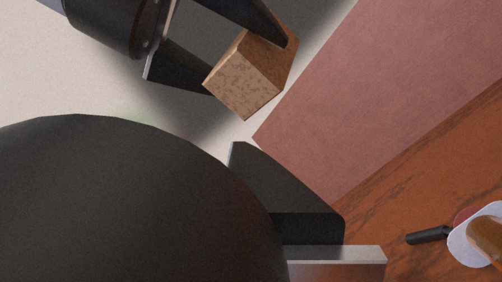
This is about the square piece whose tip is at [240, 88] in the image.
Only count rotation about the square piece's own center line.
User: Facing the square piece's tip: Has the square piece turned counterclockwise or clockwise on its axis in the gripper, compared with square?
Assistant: Clockwise
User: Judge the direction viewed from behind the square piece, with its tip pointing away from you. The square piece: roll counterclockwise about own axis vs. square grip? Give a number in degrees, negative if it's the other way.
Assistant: 14
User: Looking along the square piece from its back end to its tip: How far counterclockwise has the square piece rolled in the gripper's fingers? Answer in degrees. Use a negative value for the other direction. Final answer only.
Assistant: 14
